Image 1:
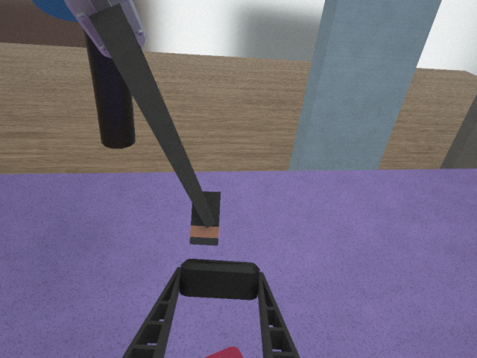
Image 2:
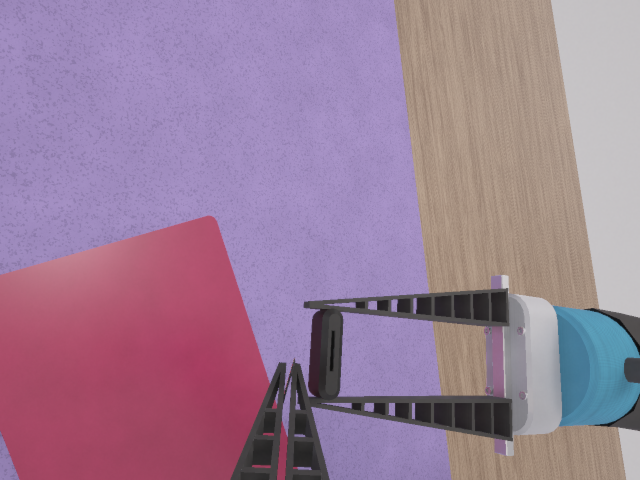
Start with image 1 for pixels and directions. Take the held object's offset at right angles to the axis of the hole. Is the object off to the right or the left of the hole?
It's off to the left.
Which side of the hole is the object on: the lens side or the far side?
the far side
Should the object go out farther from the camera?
No
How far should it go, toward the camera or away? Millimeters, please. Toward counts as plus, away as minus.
+19.1 mm
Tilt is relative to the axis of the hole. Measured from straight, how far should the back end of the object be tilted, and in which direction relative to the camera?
16.7°, toward the camera
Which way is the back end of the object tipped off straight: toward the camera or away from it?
The back end is tipped away from the camera.
